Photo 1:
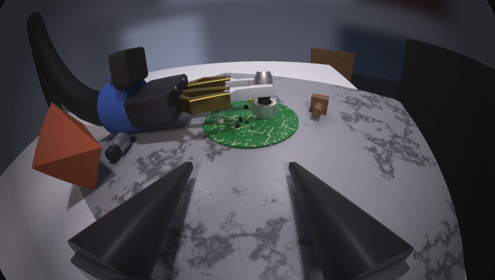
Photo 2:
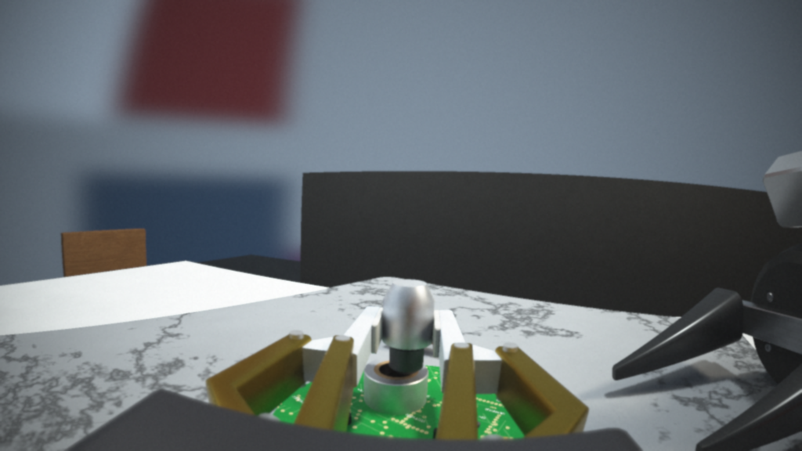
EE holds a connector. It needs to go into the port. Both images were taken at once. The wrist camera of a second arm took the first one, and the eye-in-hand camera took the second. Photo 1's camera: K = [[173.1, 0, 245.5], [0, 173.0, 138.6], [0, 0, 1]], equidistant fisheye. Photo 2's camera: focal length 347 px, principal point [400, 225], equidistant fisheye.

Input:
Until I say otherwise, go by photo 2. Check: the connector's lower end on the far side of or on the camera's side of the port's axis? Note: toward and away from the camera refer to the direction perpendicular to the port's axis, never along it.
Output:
Camera's side
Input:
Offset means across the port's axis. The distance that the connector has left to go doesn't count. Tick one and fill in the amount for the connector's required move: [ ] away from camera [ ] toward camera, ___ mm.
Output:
Away from camera, 3 mm
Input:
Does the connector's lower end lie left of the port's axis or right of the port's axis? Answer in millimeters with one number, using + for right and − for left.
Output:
4
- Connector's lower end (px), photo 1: [264, 102]
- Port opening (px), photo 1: [265, 101]
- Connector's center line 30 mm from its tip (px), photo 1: [263, 78]
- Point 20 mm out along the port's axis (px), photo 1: [265, 86]
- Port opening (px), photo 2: [396, 369]
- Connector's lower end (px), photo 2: [405, 369]
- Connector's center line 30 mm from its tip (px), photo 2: [408, 303]
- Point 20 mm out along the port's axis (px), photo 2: [397, 327]
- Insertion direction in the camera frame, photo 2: [-0.04, 1.00, 0.05]
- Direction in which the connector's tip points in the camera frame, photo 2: [-0.04, 1.00, 0.05]
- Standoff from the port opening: 2 mm
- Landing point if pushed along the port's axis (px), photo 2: [405, 372]
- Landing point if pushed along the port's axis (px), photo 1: [264, 103]
